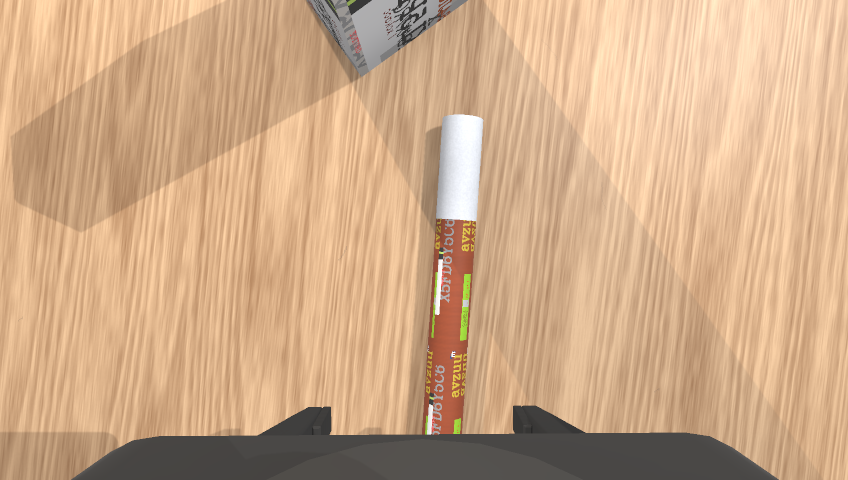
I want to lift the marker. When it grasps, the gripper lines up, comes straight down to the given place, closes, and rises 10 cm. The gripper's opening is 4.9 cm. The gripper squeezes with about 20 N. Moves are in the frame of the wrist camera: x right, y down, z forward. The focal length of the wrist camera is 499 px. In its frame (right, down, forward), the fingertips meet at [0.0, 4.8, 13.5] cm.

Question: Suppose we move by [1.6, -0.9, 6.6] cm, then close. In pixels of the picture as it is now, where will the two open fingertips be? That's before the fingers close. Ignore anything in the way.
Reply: [400, 337] and [522, 336]

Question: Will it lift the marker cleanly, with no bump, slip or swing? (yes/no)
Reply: yes

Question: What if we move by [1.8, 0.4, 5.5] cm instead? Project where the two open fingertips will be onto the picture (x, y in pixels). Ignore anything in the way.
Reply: [406, 378] and [534, 377]

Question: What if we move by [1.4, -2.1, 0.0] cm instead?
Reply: [383, 339] and [563, 338]
